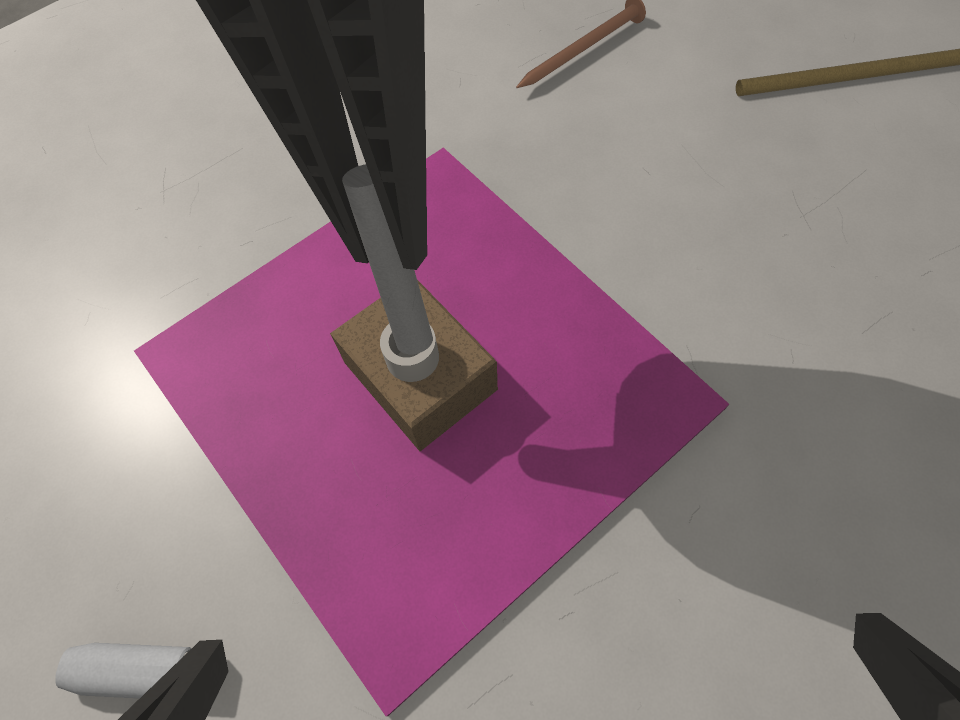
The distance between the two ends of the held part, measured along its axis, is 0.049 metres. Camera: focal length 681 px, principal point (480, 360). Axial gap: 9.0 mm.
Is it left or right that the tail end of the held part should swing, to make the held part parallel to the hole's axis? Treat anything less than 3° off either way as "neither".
neither
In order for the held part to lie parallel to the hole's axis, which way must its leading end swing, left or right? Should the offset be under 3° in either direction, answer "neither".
neither
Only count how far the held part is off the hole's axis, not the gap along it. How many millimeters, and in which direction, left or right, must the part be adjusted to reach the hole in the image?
1.8 mm, left
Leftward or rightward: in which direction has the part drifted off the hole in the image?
Rightward
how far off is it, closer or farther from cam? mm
closer, 5.8 mm
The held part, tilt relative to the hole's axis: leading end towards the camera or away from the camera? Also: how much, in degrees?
20° towards
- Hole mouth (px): (407, 340)
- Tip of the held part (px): (414, 341)
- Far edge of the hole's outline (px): (403, 324)
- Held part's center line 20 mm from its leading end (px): (396, 281)
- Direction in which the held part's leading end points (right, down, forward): [0.15, 0.71, 0.69]
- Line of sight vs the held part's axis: 49°
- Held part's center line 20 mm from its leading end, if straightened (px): (404, 302)
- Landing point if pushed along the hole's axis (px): (418, 356)
